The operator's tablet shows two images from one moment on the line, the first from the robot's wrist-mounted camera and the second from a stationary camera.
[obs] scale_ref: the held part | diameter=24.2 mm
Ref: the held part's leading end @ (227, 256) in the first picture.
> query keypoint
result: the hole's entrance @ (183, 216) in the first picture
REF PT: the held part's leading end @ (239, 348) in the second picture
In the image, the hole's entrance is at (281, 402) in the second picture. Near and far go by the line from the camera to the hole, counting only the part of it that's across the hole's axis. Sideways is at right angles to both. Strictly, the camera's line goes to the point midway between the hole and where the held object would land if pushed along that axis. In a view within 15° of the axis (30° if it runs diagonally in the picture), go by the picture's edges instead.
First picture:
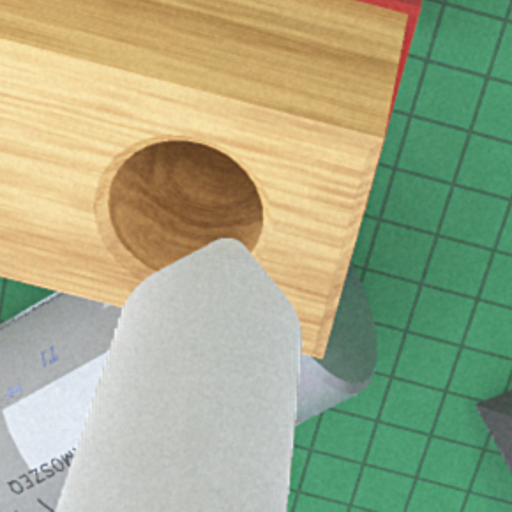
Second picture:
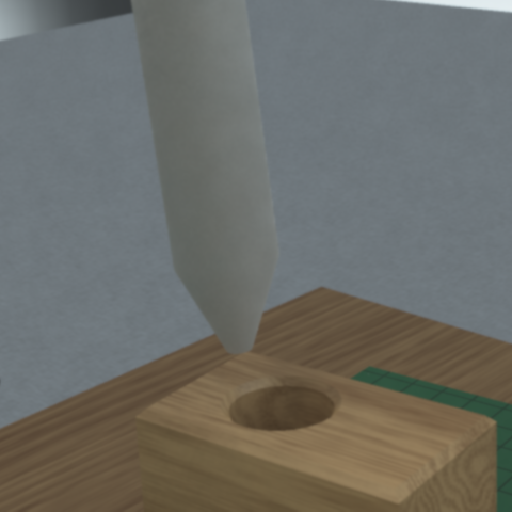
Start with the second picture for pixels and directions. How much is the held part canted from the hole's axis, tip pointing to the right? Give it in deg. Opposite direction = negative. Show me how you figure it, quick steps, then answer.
Tip at (239, 348)
50 mm back along its center line: (208, 140)
If it were straight, that would be at (226, 140)
The difference has a component of 17.8 px to the left
At about 4.54 px/mm, that's 17.8 / 4.54 = 3.9 mm
Its back end leans asin(3.9 / 50) = 4° that way, so its tip points to the right
Final answer: 4
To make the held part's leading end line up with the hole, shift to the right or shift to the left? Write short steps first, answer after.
Tip at (239, 348), hole at (281, 402)
Gap along the axis ≈ 12.7 mm
Pushed straight in, it lands at (242, 398)
Its miss has a component of 38.3 px to the left
Scale that way ≈ 4.28 px/mm
Offset = 38.3 / 4.28 = 8.9 mm
Final answer: Right
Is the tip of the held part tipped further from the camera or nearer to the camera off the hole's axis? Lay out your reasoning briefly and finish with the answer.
If it were straight, the held part would be seen about 66° from end-on
It's seen about 68° from end-on
Its back end leans 68 - 66 = 2° further from the camera, so its tip points nearer to the camera
Final answer: Nearer
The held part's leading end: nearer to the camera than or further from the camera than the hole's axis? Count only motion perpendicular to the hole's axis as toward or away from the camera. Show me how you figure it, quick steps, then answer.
The second picture: tip at (239, 348), hole at (281, 402)
The first picture: tip at (227, 256), hole at (183, 216)
Let g be the gap along the axis, d the offset away from the second picture's camera, and s the offset to the right in the second picture
s ≈ -8.9 mm
In the second picture it looks 12.7 mm out along the axis: 0.9 g + 0.45 d + 0.01 s = 12.7
In the first picture it looks 8.3 mm across the axis (right is positive): 0.76 d - 0.65 s = 8.3
Solving: g = 12.6 mm, d = 3.3 mm
Final answer: Further
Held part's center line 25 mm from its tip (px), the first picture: (207, 353)
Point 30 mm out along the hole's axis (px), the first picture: (134, 323)
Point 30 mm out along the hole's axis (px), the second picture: (274, 281)
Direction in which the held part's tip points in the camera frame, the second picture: [0.13, 0.95, 0.28]
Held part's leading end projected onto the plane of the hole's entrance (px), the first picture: (243, 214)
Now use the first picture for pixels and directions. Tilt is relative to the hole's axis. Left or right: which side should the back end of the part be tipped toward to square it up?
Left
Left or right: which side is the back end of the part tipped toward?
Right
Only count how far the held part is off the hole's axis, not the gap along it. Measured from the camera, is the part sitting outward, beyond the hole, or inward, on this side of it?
Inward
